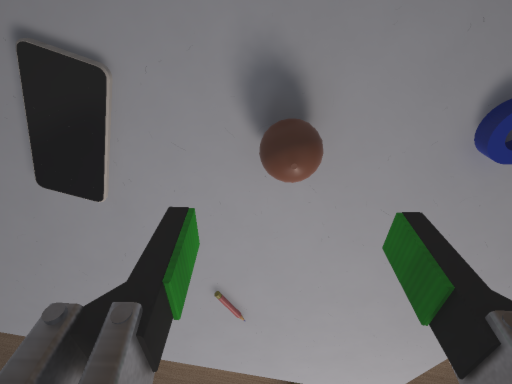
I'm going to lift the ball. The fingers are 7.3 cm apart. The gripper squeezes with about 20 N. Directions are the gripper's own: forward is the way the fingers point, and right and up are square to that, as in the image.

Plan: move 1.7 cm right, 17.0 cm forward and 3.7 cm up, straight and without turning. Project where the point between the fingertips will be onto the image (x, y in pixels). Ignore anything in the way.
(297, 57)

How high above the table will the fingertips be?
0.8 cm

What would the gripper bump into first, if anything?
Nothing

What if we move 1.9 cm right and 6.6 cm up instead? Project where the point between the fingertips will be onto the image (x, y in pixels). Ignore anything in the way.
(397, 27)

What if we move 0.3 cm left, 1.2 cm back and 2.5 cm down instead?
(281, 296)

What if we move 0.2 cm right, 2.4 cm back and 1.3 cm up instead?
(313, 252)

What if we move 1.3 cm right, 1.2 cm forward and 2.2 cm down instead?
(314, 247)
